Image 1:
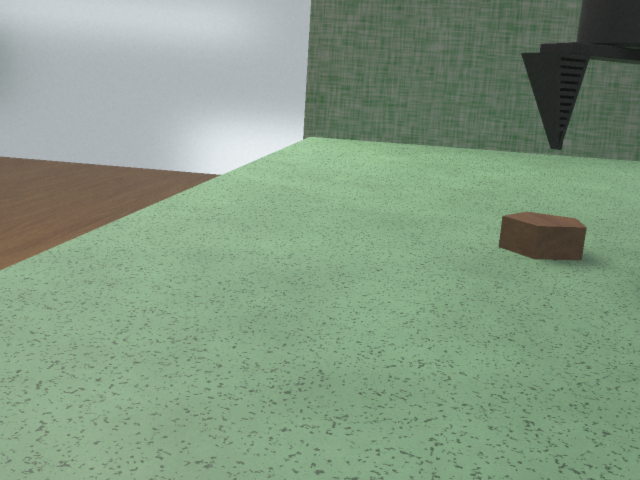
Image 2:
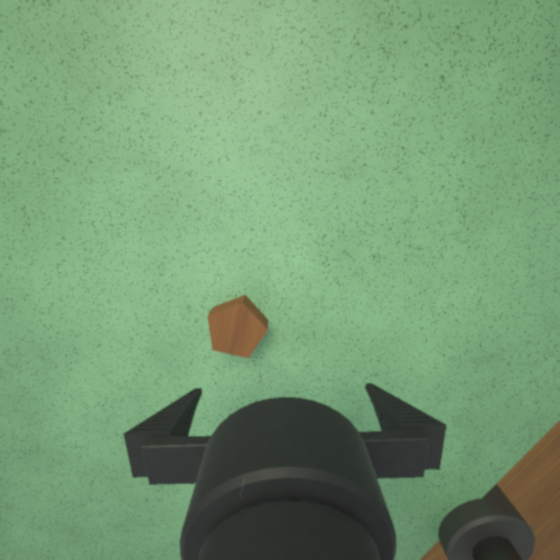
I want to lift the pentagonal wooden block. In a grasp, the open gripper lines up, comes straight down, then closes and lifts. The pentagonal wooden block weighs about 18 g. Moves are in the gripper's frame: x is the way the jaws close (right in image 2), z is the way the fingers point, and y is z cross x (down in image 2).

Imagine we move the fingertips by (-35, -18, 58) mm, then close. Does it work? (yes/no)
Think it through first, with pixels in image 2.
Open fingertips: (176, 329) and (304, 325)
Their height above the table: 6 mm
Way in: clear.
The fingers overlap it by 14 mm from their tips.
Width at the pads: 45 mm
Once gripped, the pads press on it about 5° from head-on.
Weight: about 18 g
Center of mass: (237, 326), 3 mm horizontally from the middle of where it's gripped
The pads can hold that.
Answer: yes
